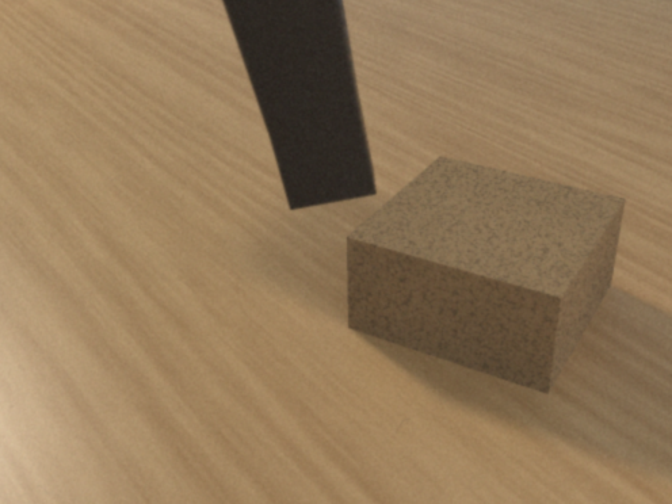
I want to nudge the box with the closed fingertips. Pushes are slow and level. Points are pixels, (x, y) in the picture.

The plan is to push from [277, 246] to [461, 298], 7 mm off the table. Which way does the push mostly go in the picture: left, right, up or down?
right

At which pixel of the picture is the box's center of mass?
[488, 262]

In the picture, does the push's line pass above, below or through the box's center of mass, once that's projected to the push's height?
Below it

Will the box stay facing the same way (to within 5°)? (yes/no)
no
